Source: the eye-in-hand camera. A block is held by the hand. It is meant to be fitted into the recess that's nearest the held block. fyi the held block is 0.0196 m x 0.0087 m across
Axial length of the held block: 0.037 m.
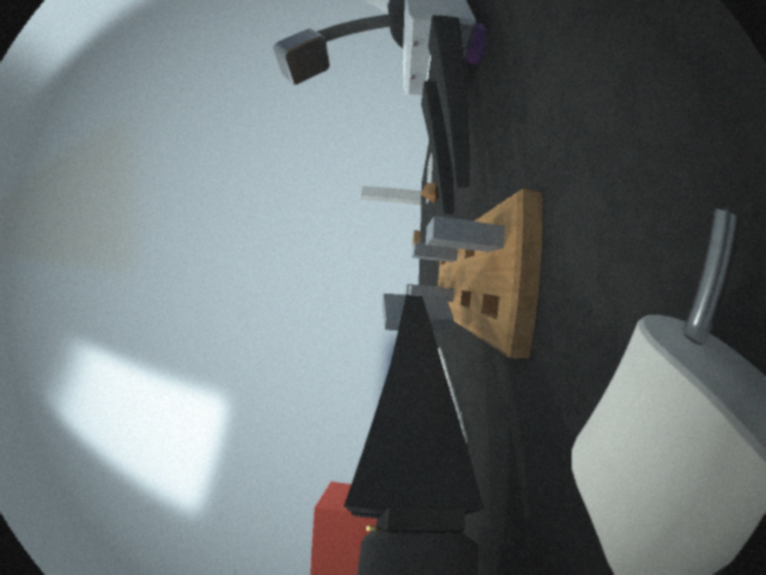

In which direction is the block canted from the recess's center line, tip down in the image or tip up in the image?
Up
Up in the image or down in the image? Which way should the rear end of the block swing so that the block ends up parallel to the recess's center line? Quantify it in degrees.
4° up
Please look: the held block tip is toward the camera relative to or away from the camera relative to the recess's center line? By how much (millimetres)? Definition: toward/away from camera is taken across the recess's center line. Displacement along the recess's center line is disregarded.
Hard to tell from this view: probably between 0.0 mm and 11.0 mm away. A closer look or another angle would help.
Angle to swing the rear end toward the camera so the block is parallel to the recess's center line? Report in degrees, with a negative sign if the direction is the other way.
-8
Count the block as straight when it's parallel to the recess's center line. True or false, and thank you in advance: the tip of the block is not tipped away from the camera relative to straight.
False
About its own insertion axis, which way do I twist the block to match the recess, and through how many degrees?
Counterclockwise, through 38 degrees.
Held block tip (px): [448, 312]
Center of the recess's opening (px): [465, 299]
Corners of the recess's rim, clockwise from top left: [461, 289], [471, 291], [469, 309], [460, 305]
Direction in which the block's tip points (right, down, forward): [0.99, 0.03, 0.11]
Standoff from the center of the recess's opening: 8.5 mm
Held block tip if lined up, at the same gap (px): [450, 297]
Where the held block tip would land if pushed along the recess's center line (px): [462, 313]
